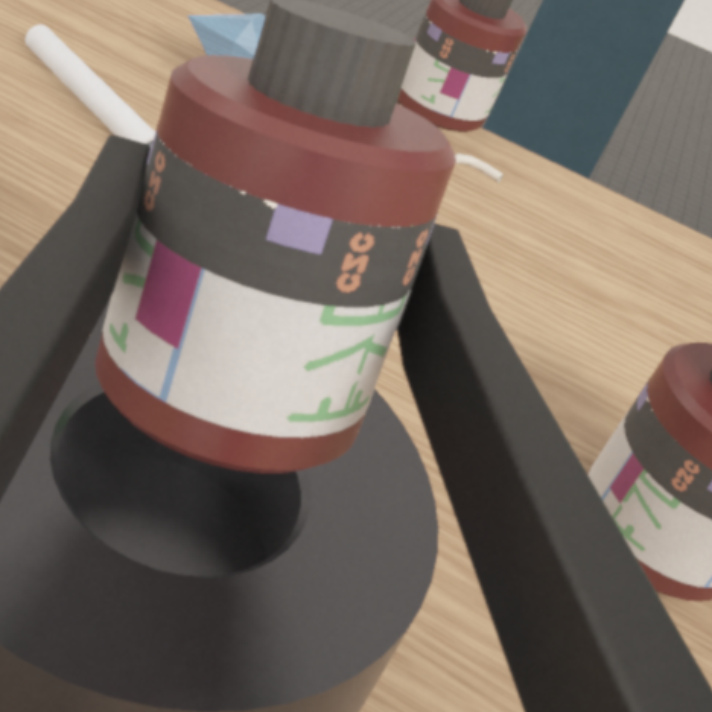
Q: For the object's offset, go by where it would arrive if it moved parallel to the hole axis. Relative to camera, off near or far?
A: Near
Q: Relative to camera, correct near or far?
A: Far
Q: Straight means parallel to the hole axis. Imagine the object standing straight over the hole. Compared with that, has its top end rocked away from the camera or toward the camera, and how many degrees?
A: Away from the camera, 12.0 degrees.
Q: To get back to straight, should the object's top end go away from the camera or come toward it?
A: Toward
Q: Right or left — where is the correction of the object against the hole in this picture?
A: Left
